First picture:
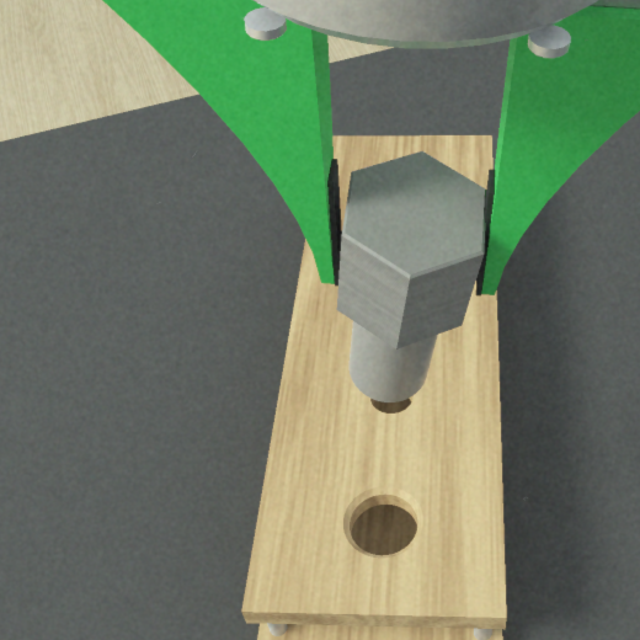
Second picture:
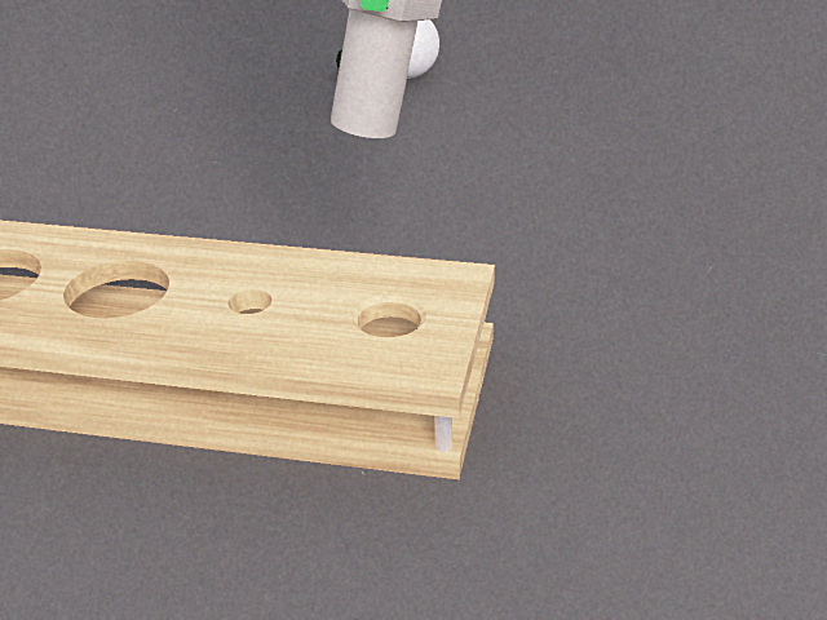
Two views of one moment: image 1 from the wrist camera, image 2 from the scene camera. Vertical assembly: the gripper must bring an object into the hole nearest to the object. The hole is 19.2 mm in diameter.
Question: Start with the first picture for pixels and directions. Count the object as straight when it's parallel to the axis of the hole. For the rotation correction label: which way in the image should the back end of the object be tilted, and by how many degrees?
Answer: Left, 7°
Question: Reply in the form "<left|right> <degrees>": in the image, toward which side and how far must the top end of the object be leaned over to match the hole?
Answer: left 7
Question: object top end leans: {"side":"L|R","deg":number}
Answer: {"side":"R","deg":7}
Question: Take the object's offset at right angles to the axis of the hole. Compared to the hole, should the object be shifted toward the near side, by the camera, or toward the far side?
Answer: Toward the near side, 5.7 mm.
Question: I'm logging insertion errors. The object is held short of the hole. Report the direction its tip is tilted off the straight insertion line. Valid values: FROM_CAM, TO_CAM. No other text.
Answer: FROM_CAM
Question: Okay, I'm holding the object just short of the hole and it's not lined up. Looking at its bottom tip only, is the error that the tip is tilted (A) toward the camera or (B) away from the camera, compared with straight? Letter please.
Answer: B
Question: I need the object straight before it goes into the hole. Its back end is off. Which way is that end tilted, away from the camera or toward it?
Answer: Toward the camera.
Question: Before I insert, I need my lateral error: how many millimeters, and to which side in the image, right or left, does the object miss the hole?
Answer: 5.4 mm, right
